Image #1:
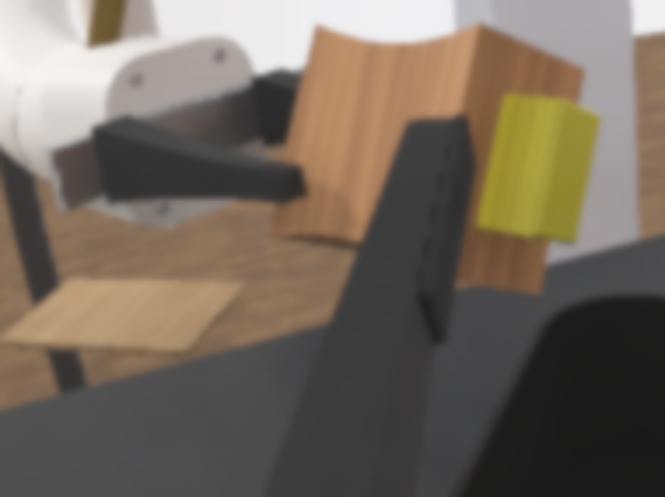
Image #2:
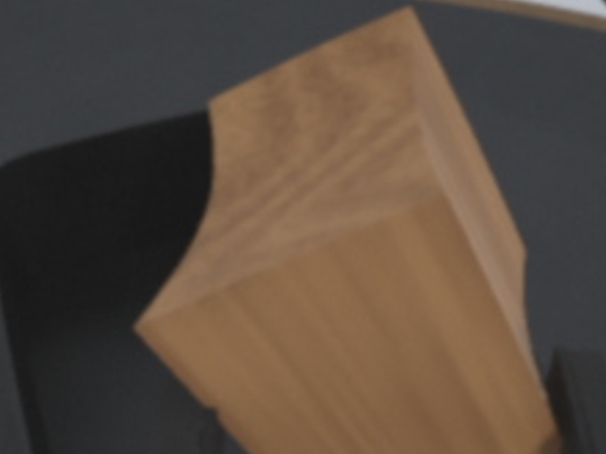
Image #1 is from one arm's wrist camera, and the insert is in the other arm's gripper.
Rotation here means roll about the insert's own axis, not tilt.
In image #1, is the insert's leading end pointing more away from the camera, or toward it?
Toward
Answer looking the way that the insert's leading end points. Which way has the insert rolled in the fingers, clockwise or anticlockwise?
Anticlockwise
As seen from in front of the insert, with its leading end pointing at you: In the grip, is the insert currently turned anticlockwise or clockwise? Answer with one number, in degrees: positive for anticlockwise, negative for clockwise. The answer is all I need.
-27
